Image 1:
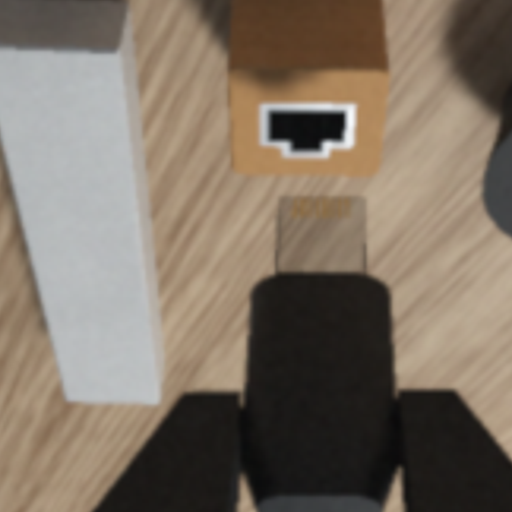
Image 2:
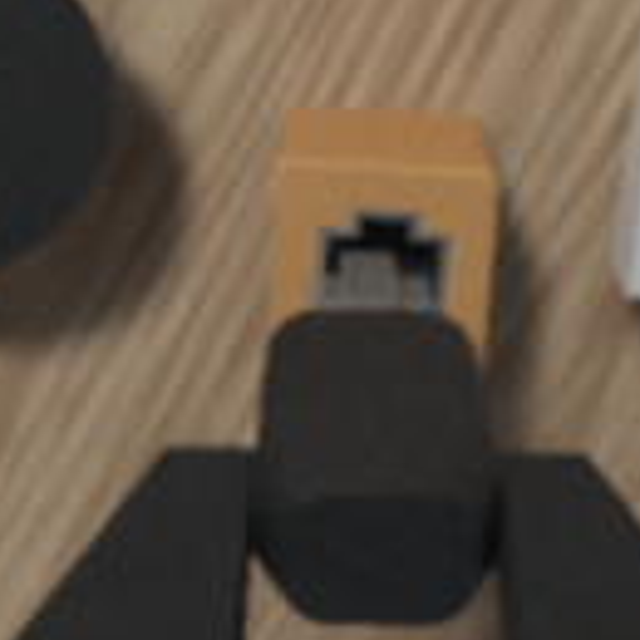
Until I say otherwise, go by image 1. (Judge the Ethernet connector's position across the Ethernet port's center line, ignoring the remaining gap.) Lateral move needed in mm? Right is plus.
-2 mm
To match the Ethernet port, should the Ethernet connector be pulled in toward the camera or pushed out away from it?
Pulled in
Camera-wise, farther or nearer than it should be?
Farther
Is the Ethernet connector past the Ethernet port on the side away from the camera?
Yes
